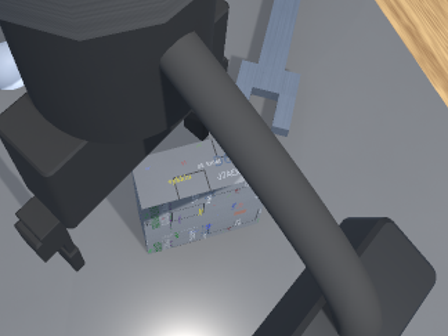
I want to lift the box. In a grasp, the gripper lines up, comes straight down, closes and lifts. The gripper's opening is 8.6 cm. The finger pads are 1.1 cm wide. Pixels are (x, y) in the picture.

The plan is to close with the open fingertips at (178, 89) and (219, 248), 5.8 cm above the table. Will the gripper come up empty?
No.
